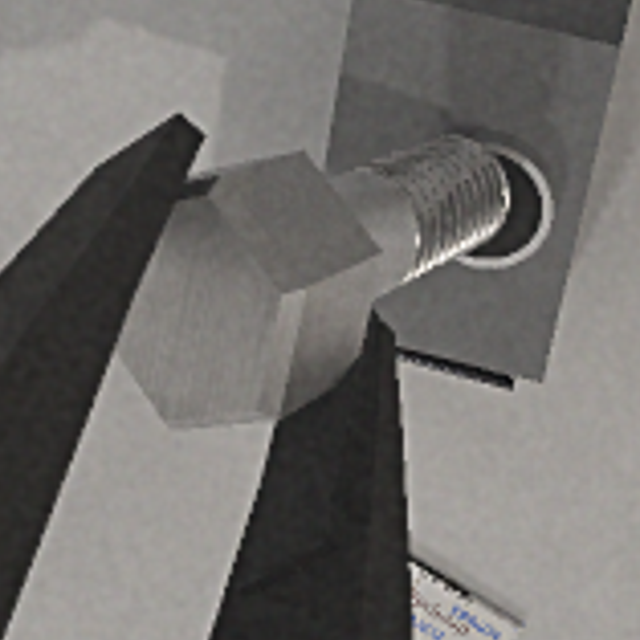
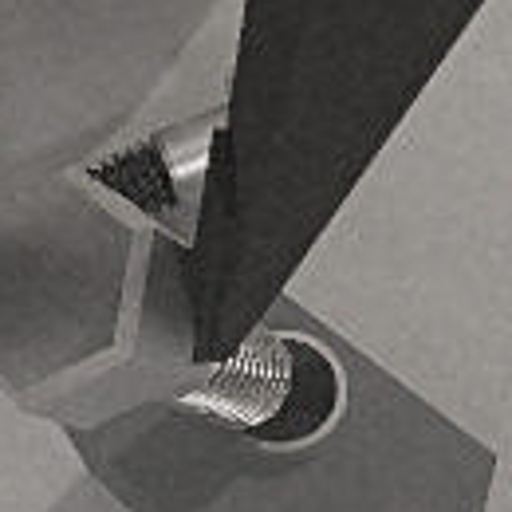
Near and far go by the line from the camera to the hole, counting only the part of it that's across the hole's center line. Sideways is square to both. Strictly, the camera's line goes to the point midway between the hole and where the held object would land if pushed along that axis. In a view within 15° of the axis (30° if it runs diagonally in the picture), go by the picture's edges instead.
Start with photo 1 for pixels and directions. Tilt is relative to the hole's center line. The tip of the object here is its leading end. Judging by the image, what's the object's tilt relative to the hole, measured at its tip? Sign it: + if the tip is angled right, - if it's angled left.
21°
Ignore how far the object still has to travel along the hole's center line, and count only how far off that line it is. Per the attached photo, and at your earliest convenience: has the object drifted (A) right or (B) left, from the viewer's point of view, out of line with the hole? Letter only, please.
B
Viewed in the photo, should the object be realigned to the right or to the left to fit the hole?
Right
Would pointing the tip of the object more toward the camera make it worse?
No
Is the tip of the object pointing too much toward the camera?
No
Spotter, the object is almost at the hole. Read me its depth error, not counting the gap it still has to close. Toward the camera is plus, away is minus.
+4 mm
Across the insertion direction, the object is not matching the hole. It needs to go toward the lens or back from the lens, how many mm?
Back from the lens, 4 mm.
